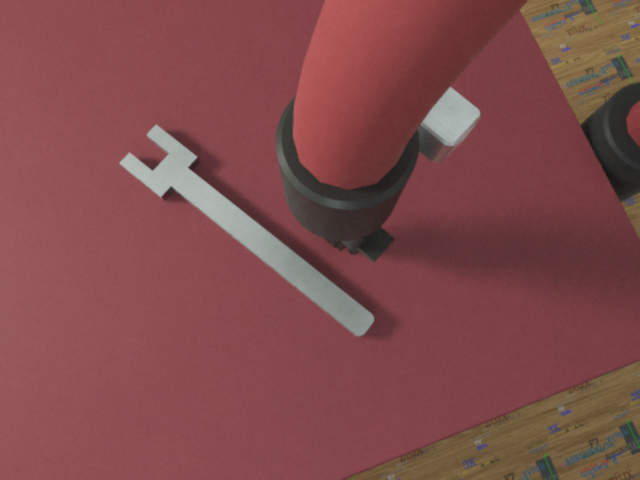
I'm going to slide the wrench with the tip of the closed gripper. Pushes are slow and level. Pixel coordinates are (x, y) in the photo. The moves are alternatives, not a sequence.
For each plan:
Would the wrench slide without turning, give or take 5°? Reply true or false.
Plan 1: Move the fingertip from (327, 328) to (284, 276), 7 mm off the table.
true
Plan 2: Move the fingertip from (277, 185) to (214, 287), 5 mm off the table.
false
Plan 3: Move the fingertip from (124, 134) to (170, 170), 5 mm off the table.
true
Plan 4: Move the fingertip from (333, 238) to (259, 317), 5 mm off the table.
false
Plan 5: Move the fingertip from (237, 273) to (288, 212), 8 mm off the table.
false
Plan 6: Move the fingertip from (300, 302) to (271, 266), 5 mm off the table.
true
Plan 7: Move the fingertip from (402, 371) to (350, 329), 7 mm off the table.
true
